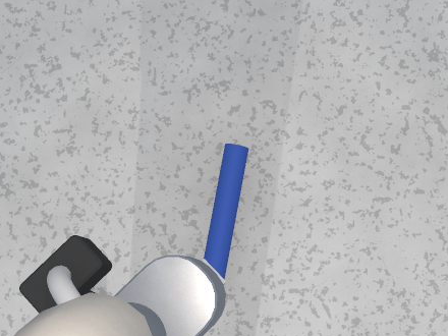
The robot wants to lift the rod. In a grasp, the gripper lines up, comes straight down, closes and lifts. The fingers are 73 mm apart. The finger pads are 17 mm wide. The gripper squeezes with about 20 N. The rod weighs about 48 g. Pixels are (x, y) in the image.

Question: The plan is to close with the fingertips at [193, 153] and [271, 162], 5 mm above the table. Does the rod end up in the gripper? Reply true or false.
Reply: true
